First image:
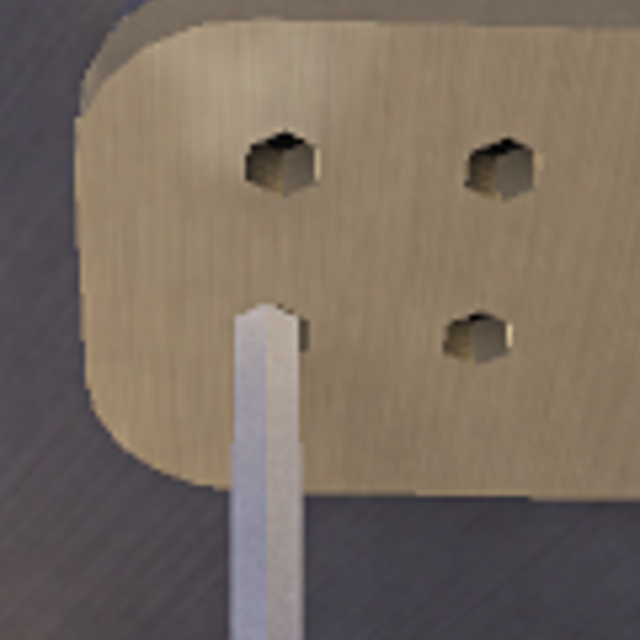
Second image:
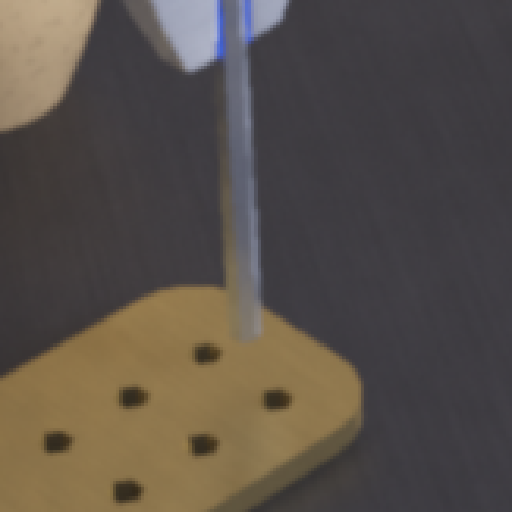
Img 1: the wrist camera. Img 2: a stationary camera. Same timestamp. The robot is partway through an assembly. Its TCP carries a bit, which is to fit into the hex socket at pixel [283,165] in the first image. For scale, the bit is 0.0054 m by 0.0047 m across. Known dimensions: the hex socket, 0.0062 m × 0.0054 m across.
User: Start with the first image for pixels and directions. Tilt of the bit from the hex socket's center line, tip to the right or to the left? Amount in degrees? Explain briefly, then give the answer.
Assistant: Tip at (266, 327)
20 mm back along its center line: (266, 538)
If it were straight, that would be at (264, 532)
The difference has a component of 1.7 px to the right
At about 14.53 px/mm, that's 1.7 / 14.53 = 0.1 mm
Its rear end leans asin(0.1 / 20) = 0° that way
So: 0 degrees
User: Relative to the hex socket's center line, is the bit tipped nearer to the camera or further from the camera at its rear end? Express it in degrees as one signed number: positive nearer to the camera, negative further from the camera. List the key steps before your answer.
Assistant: Tip at (266, 327)
20 mm back along its center line: (266, 538)
If it were straight, that would be at (264, 532)
The difference has a component of 5.9 px further from the camera
At about 9.5 px/mm, that's 5.9 / 9.5 = 0.6 mm
Its rear end leans asin(0.6 / 20) = 2° that way, so its tip points nearer to the camera
So: -2
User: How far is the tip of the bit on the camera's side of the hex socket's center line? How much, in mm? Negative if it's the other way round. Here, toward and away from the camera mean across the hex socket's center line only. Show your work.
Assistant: The first image: tip at (266, 327), hex socket at (283, 165)
The second image: tip at (245, 335), hex socket at (275, 399)
Let g be the gap along the axis, d the offset away from the first image's camera, and s the offset to the right in the first image
s ≈ -1.1 mm
In the first image it looks 11.6 mm out along the axis: 0.64 g + 0.77 d = 11.6
In the second image it looks -4.7 mm across the axis (right is positive): -0.7 d - 0.72 s = -4.7
Solving: g = 8.7 mm, d = 7.8 mm
So: -7.8
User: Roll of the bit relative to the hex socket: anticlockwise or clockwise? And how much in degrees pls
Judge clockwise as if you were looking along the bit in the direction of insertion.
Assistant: 2 degrees anticlockwise
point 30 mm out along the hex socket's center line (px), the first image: (282, 469)
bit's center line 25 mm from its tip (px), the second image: (238, 211)
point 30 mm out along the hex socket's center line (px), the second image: (273, 254)
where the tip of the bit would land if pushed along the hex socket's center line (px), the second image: (246, 375)
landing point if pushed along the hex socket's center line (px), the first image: (267, 247)
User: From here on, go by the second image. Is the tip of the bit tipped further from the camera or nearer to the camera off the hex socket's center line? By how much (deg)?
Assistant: 1 degree nearer
